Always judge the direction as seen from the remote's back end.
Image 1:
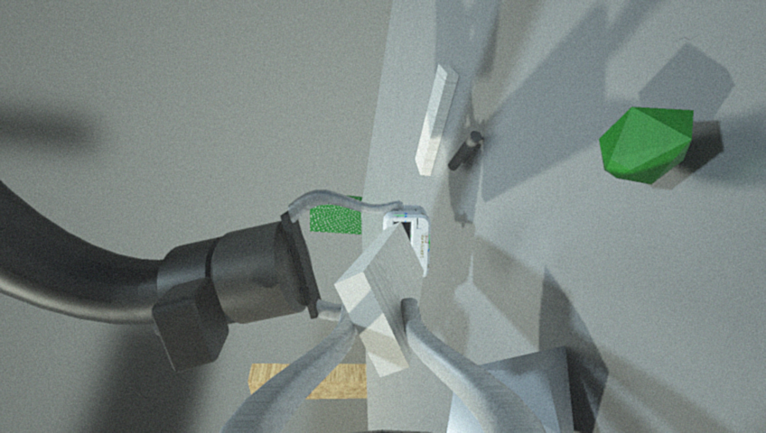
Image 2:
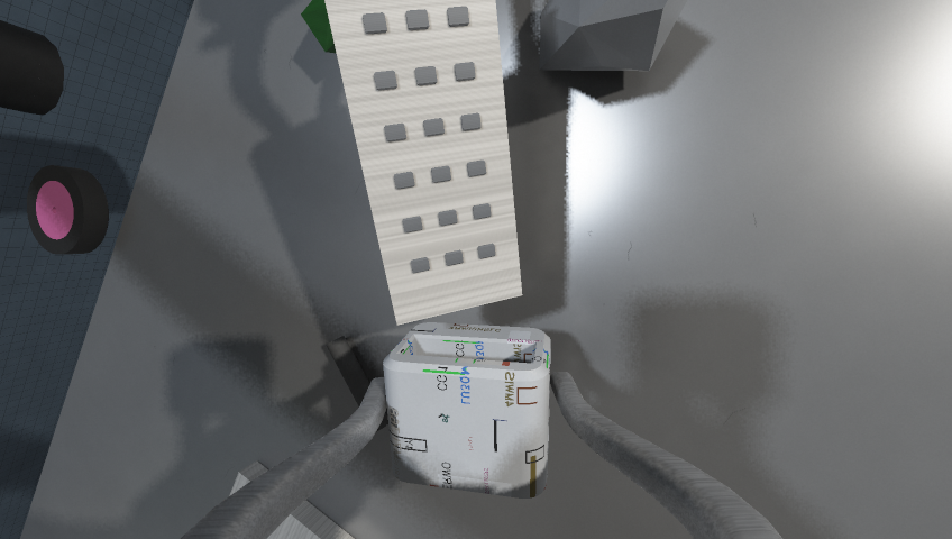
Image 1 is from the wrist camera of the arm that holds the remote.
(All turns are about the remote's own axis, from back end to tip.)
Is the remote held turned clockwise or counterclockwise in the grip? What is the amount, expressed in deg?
Counterclockwise, 25.2°
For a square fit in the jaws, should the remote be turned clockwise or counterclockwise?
Clockwise
